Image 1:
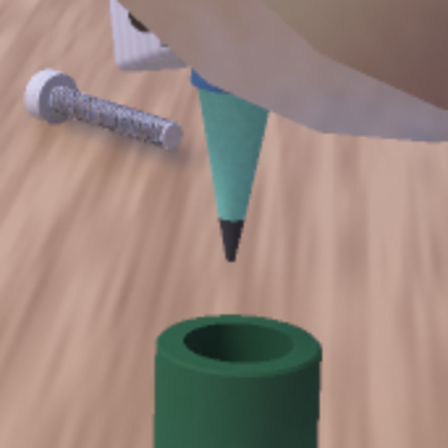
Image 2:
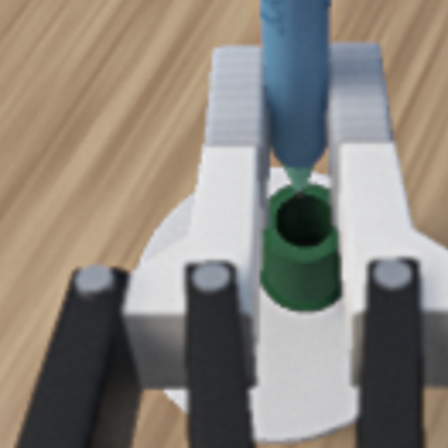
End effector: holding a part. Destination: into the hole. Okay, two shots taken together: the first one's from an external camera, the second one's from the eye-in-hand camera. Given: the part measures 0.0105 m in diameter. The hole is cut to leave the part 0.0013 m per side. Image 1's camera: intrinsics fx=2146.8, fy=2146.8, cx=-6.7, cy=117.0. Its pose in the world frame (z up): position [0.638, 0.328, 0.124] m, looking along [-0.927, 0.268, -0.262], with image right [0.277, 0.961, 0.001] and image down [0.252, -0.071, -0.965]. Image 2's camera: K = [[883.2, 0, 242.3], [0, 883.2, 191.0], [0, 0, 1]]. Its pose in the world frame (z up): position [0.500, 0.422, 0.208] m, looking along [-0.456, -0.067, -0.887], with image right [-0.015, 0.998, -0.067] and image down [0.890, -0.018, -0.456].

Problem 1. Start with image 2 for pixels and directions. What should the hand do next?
Shift the part 1.0 mm right and 1.0 mm closer to the camera. Then slide it straight in.

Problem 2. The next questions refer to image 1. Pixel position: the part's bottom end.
(230, 260)

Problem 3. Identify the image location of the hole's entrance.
(238, 342)

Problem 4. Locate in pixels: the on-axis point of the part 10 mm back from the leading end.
(233, 178)

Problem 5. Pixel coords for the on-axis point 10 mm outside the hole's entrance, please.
(241, 262)

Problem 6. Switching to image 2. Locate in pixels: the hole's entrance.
(304, 220)

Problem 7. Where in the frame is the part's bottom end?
(299, 196)

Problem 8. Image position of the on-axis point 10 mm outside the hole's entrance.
(304, 200)

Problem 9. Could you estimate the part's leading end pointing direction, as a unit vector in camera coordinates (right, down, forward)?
[0.07, 0.46, 0.89]

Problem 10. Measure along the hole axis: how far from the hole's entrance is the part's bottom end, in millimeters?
10.0 mm

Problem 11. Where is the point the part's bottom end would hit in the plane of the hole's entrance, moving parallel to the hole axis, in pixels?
(300, 216)

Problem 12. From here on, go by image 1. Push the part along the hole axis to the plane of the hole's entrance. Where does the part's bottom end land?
(227, 340)
